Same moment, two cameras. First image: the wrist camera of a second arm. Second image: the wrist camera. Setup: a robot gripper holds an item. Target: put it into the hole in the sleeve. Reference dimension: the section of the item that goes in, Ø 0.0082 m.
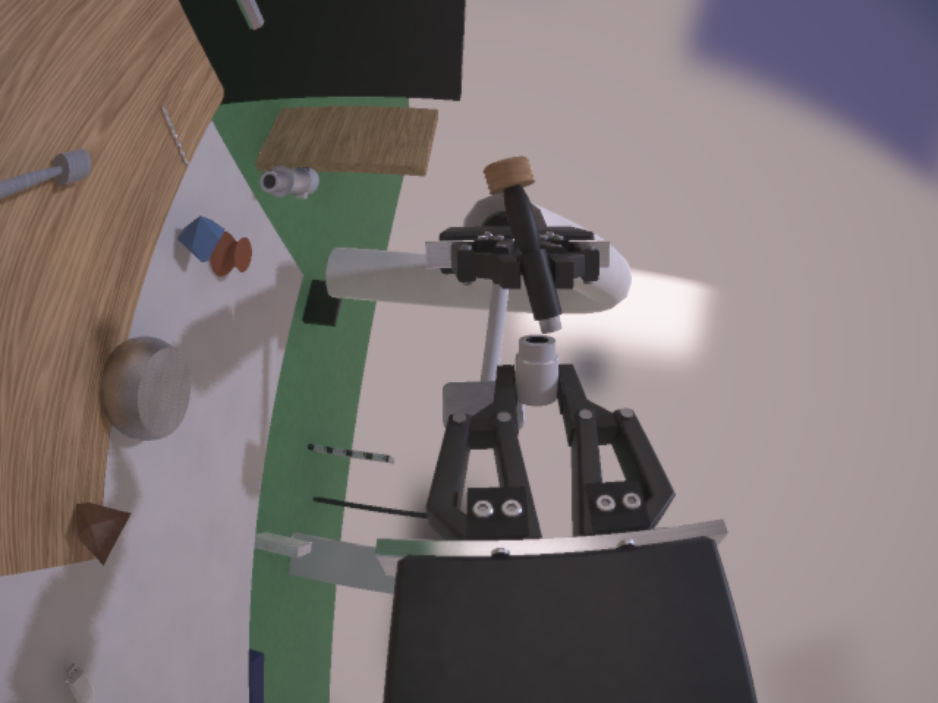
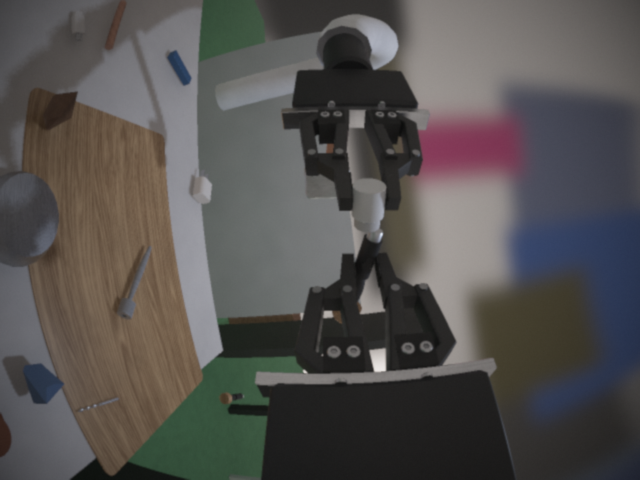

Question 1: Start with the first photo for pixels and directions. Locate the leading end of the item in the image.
(551, 330)
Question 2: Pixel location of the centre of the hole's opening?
(537, 339)
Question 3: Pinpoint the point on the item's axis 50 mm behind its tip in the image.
(516, 202)
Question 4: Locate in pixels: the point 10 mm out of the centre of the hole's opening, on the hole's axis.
(538, 314)
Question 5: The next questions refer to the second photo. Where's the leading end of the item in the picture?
(376, 230)
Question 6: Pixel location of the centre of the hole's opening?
(366, 224)
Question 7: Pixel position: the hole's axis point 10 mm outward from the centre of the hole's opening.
(365, 239)
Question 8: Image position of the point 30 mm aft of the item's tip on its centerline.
(360, 273)
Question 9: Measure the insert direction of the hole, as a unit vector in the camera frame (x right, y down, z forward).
[-0.03, -0.79, -0.61]
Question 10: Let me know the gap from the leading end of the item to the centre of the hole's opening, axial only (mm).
3.5 mm
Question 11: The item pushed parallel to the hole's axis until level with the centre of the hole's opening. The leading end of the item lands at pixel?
(376, 224)
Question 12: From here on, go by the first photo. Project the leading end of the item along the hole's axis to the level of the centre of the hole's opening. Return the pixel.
(551, 339)
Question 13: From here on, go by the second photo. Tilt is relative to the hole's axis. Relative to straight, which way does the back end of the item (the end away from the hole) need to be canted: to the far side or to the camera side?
Far side
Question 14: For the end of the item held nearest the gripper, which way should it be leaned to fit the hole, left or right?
right
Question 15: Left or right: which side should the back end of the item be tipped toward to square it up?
Right
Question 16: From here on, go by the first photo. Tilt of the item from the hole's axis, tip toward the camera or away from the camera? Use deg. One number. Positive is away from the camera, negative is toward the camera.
-6
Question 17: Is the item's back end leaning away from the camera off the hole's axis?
yes
